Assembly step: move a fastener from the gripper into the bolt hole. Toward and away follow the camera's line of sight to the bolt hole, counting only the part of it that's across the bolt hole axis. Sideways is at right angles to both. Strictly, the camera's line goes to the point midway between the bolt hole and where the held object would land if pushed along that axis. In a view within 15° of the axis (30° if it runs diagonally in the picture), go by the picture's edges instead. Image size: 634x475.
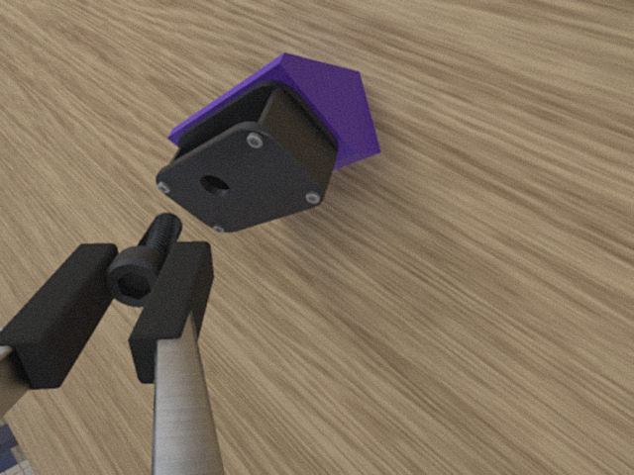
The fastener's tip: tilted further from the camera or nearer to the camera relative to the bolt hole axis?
Further

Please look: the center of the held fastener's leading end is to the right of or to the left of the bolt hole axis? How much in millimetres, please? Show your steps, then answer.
Tip at [168, 224], bolt hole at [215, 186]
Gap along the axis ≈ 18.3 mm
Pushed straight in, it lands at [190, 184]
Its miss has a component of 22.7 px to the left
Scale that way ≈ 2.87 px/mm
Offset = 22.7 / 2.87 = 7.9 mm
Final answer: 7.9 mm left

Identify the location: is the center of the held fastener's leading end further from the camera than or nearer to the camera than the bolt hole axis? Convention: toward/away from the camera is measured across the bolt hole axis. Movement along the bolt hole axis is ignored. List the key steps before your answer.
Tip at [168, 224], bolt hole at [215, 186]
Gap along the axis ≈ 18.3 mm
Pushed straight in, it lands at [190, 184]
Its miss has a component of 10.4 px further from the camera
Scale that way ≈ 1.47 px/mm
Offset = 10.4 / 1.47 = 7.1 mm
Final answer: Further

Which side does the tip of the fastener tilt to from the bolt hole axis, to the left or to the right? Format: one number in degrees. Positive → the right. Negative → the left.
-1
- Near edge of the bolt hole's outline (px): [219, 178]
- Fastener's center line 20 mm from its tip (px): [152, 253]
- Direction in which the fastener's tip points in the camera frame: [-0.09, -0.46, 0.88]
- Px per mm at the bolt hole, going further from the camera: 1.5
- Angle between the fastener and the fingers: 0°
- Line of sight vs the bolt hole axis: 57°
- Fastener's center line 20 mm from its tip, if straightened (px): [141, 274]
